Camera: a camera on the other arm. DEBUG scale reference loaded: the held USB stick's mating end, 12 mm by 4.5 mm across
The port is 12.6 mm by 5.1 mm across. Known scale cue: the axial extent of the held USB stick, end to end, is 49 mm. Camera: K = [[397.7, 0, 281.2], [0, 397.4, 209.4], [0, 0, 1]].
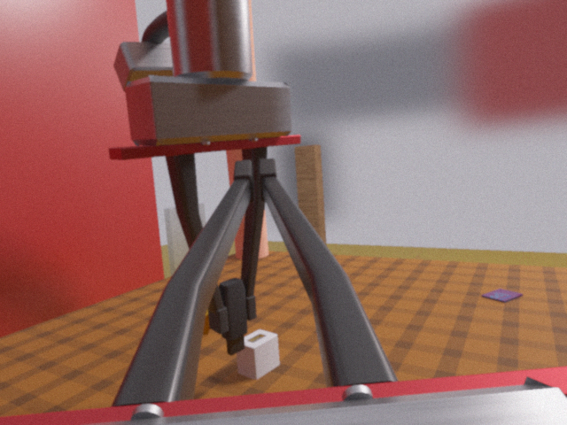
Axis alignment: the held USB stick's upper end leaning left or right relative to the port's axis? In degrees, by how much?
right, 1°
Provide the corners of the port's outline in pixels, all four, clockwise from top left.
[248, 340], [259, 334], [265, 335], [253, 342]
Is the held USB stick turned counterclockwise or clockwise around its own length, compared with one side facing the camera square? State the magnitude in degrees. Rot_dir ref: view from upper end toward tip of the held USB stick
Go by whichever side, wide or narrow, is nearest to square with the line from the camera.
counterclockwise, 35°
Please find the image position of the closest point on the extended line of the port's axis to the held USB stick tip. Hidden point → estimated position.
[256, 334]
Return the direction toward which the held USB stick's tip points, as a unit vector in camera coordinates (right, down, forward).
[0.05, 0.98, 0.20]
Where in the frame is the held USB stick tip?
[236, 351]
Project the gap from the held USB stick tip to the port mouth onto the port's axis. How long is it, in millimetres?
2.8 mm
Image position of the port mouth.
[256, 338]
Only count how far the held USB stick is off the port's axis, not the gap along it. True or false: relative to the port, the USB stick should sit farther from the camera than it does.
True
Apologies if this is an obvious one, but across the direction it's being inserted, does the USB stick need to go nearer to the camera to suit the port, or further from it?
further
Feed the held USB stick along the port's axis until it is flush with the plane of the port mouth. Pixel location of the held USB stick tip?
[236, 355]
